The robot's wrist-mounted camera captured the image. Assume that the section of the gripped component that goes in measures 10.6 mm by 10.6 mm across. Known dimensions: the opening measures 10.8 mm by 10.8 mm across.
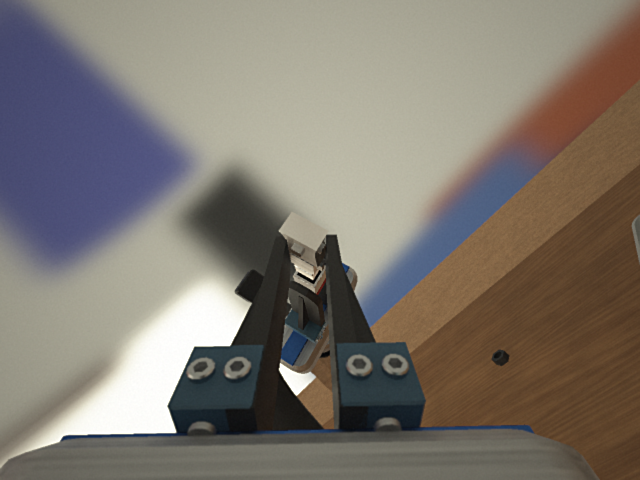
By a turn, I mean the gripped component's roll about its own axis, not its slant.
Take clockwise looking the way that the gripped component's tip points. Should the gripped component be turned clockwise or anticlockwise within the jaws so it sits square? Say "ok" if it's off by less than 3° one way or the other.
anticlockwise
